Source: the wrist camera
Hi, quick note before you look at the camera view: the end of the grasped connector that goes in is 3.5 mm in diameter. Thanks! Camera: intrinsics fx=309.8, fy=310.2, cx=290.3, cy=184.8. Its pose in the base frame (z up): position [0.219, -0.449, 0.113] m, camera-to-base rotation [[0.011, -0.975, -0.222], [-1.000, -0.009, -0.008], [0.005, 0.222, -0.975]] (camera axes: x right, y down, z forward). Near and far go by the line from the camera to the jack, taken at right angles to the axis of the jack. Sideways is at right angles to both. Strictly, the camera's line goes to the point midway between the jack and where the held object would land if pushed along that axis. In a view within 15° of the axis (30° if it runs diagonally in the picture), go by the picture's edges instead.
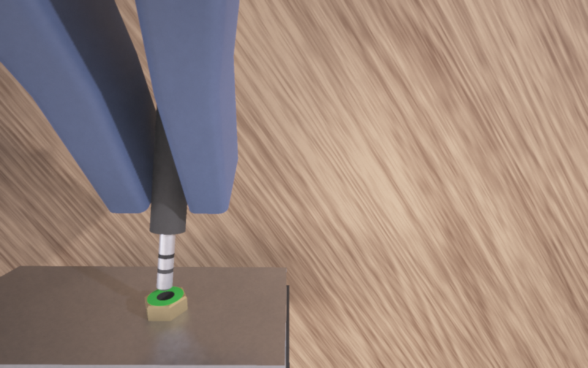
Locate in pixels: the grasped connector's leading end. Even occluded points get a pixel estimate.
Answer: (164, 288)

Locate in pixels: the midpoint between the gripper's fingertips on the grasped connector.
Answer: (179, 180)

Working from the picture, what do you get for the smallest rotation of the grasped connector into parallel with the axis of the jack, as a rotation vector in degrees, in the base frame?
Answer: [0, -8, 5]

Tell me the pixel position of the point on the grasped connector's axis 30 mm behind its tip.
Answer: (172, 162)

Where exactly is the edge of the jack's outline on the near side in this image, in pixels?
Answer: (166, 300)

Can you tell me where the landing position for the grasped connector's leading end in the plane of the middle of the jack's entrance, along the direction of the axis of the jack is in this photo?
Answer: (165, 295)

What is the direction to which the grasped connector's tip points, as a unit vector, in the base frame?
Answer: [-0.99, 0.08, 0.15]

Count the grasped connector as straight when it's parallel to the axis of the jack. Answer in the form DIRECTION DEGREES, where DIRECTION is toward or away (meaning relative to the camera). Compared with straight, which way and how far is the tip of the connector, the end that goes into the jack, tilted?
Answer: toward 5.8

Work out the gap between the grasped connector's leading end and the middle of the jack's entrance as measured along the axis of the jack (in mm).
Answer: 2.0 mm

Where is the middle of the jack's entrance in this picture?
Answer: (165, 295)

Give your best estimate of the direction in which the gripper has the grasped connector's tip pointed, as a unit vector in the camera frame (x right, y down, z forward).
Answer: [-0.09, 0.99, 0.08]

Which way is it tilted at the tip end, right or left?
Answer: left

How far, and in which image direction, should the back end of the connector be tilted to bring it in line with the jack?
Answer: 7.7° to the left
